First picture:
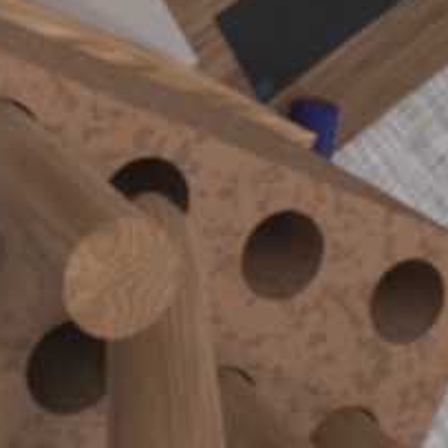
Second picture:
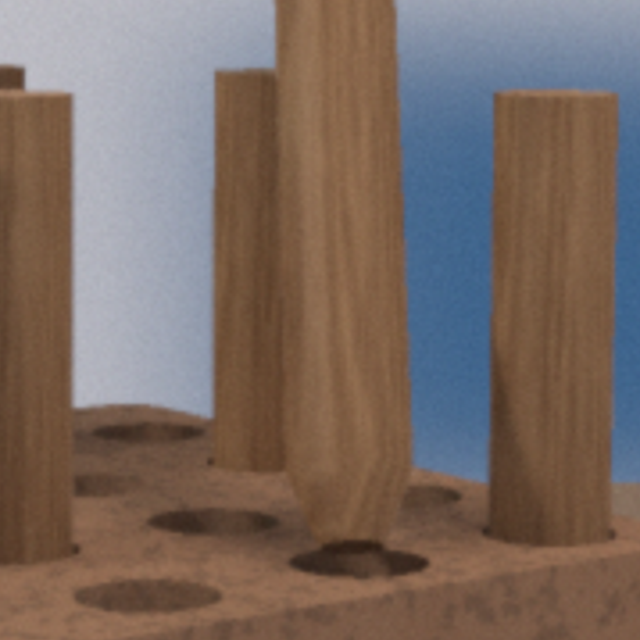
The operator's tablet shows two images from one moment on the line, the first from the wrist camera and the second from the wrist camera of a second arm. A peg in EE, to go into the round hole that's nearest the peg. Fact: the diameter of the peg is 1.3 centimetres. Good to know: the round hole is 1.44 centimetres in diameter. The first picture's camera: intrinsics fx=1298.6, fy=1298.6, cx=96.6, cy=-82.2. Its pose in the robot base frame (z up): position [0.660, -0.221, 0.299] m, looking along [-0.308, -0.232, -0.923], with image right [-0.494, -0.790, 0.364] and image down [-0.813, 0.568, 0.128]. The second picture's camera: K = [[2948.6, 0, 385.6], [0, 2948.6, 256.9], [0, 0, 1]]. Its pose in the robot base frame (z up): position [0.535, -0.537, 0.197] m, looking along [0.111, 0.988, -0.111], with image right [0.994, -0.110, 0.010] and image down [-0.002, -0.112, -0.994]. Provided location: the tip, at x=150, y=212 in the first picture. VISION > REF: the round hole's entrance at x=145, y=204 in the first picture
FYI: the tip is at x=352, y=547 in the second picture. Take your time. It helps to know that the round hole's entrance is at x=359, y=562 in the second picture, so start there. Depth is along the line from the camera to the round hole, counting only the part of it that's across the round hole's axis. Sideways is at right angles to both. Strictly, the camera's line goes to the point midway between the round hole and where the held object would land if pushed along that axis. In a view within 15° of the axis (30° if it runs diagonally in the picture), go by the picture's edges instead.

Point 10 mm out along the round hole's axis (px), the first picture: x=174, y=228
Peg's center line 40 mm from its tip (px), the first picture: x=163, y=409
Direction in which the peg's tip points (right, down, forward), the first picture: [0.00, -0.35, 0.94]
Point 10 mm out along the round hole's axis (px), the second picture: x=360, y=465
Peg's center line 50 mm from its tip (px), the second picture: x=337, y=85
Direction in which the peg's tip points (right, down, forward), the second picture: [0.03, 0.95, -0.31]
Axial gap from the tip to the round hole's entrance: 1.5 mm
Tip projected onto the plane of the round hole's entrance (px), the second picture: x=352, y=562
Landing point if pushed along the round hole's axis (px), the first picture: x=146, y=209

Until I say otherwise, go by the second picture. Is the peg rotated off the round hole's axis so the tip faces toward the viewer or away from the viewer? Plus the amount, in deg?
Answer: Toward, 25°

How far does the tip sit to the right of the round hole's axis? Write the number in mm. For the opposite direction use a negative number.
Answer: -0.7

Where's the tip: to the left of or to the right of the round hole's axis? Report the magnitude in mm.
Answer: Left, 0.7 mm

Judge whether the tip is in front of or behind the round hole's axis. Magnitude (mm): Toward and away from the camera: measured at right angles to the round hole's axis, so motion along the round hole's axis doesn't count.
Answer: Behind, 0.2 mm
